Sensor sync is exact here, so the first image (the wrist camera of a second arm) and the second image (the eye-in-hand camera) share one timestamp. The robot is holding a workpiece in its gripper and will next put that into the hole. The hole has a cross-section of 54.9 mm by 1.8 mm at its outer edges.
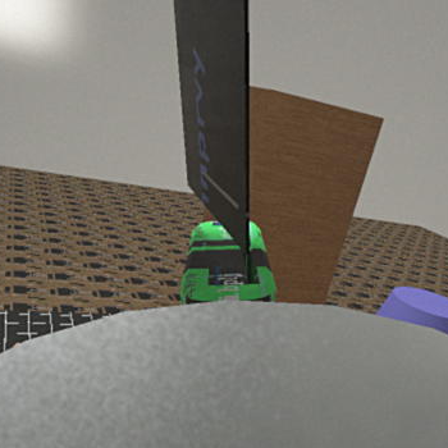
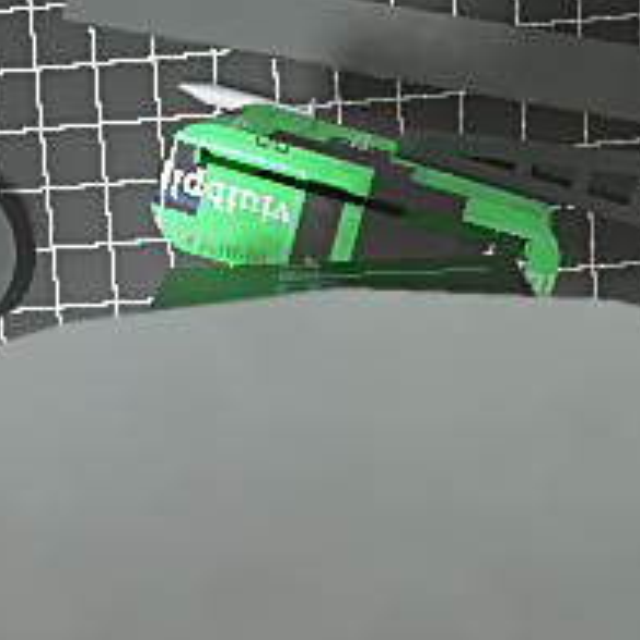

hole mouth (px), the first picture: (246, 247)
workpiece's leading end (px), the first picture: (213, 214)
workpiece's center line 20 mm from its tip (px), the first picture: (209, 134)
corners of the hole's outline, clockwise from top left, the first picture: (240, 224), (245, 224), (256, 281), (247, 282)
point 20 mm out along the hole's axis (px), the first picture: (245, 171)
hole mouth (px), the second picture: (361, 202)
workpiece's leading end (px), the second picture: (340, 263)
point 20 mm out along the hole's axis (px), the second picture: (346, 222)
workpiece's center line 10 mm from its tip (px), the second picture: (341, 279)
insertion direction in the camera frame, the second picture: [0.12, -0.31, 0.94]
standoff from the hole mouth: 9 mm
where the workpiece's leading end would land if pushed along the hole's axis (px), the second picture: (347, 252)
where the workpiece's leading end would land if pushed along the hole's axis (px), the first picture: (215, 248)
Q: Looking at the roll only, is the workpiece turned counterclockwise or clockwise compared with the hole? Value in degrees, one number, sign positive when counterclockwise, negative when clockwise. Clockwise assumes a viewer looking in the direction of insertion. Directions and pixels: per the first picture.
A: 17
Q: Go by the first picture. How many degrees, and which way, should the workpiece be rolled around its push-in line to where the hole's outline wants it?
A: 17° clockwise.
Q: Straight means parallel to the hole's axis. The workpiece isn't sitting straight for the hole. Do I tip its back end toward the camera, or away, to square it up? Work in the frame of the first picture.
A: Away
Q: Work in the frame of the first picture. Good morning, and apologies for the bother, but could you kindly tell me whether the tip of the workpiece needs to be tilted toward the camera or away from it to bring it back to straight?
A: Toward
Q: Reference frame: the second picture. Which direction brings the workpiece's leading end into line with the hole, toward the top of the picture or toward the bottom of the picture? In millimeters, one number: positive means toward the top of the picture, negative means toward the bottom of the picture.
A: 8
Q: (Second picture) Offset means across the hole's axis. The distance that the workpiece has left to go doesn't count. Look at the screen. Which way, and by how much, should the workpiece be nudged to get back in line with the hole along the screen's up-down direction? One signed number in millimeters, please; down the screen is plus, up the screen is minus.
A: -8 mm
